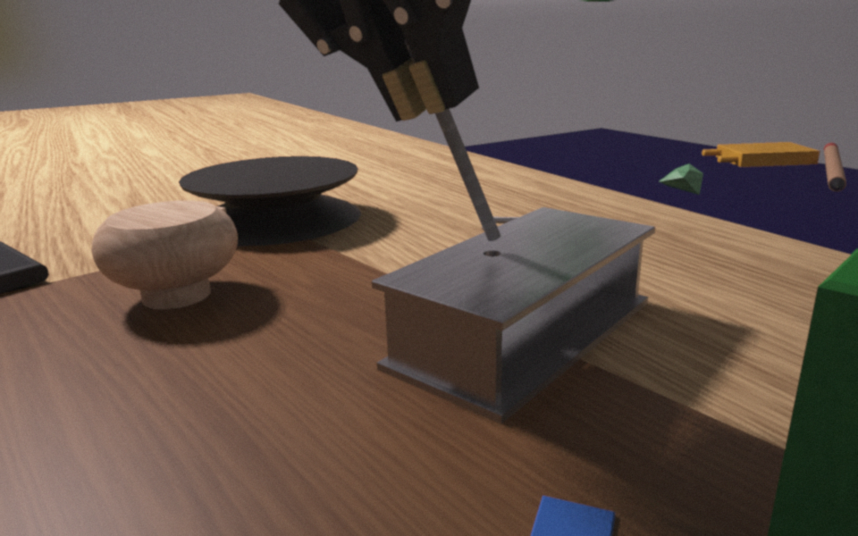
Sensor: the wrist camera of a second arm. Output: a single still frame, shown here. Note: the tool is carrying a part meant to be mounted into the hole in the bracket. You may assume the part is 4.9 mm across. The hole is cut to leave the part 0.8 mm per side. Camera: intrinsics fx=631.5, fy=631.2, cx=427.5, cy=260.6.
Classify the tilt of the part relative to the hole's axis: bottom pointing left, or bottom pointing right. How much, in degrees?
20.6° right

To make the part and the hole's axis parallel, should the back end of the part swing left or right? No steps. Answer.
right

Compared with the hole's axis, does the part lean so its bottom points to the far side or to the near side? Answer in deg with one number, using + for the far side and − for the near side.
7.9

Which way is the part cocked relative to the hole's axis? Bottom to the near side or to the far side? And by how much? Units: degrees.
7.9° to the far side

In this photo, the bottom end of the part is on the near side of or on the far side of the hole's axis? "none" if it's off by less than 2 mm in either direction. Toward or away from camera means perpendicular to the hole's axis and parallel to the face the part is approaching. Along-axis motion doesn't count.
none

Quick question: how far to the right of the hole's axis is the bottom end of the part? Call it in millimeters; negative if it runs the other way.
1

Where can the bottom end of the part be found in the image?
[494, 237]

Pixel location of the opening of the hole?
[492, 253]

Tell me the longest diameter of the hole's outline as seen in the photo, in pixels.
18

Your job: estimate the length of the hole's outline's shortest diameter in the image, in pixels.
6

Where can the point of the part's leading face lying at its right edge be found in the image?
[500, 235]

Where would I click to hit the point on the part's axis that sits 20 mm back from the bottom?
[473, 187]

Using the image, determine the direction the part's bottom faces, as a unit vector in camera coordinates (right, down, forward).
[0.39, 0.83, 0.41]

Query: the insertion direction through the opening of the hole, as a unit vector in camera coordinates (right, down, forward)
[0.03, 0.94, 0.35]

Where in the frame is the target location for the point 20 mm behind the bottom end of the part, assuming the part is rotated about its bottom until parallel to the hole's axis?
[494, 181]

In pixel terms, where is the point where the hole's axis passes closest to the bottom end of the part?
[492, 238]

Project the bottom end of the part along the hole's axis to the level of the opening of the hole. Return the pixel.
[494, 252]
